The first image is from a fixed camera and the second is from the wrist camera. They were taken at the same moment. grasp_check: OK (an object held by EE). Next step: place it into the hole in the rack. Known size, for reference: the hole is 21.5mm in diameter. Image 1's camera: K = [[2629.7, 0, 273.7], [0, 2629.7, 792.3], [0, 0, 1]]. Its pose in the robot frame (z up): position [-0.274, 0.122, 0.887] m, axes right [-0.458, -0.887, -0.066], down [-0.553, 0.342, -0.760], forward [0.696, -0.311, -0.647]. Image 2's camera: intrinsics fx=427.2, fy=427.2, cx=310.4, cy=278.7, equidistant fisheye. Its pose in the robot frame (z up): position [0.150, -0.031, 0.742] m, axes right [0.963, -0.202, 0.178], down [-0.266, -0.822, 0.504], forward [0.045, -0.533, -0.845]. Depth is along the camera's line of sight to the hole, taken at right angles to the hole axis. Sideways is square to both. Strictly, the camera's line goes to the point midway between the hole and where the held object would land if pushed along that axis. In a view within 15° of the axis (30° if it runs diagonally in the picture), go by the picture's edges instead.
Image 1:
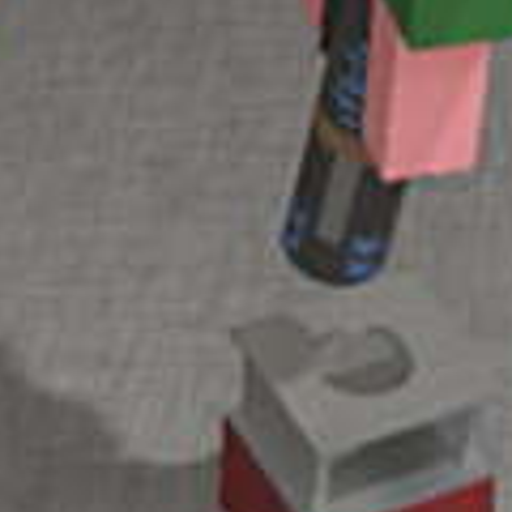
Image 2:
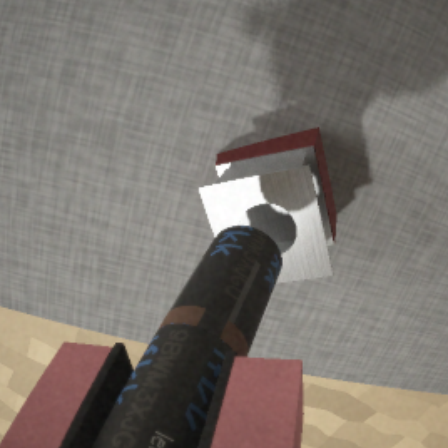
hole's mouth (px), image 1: (362, 359)
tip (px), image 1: (334, 247)
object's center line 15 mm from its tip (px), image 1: (349, 193)
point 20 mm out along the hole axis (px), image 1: (370, 286)
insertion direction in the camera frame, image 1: [-0.05, 0.60, 0.80]
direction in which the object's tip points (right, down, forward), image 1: [-0.17, 0.51, 0.84]
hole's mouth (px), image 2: (267, 230)
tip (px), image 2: (247, 255)
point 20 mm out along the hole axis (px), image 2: (258, 259)
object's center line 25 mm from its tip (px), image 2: (216, 315)
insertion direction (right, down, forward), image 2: [0.06, -0.55, 0.83]
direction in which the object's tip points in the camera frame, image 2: [0.19, -0.62, 0.76]
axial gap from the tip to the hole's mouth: 32.3 mm
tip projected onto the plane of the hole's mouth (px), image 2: (264, 208)
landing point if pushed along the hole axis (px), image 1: (323, 367)
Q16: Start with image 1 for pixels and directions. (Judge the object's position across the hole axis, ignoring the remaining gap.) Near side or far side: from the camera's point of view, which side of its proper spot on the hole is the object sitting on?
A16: Near side
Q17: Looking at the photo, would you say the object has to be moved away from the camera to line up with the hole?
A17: Yes
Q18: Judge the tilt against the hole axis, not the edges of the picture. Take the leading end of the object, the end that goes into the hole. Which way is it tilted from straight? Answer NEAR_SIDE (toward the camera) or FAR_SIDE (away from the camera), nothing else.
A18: FAR_SIDE
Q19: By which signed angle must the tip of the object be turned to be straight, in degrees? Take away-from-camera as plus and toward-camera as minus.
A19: -5°
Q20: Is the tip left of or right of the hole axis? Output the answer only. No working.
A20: left
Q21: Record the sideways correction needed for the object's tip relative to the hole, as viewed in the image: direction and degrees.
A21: Right, 8°
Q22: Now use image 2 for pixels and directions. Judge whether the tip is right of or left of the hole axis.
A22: left
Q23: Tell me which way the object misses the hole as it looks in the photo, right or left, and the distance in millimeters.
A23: Left, 3.5 millimeters
